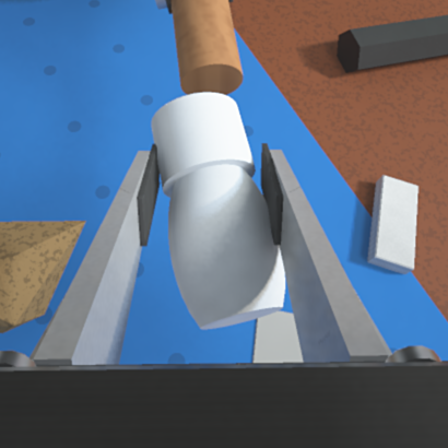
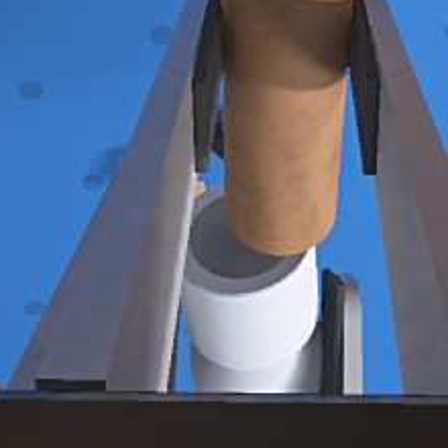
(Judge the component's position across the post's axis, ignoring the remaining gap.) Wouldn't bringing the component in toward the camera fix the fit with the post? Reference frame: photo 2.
Yes

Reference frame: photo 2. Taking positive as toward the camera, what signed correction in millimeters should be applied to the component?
+2.0 mm

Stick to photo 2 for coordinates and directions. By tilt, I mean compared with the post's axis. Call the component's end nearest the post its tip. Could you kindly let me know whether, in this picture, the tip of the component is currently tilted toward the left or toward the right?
The tip is tilted toward the left.

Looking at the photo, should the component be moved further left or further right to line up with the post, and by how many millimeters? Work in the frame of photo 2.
Further right, 5.6 mm

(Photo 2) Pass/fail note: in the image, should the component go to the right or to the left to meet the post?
To the right

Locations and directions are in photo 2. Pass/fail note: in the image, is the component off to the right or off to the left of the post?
Off to the left
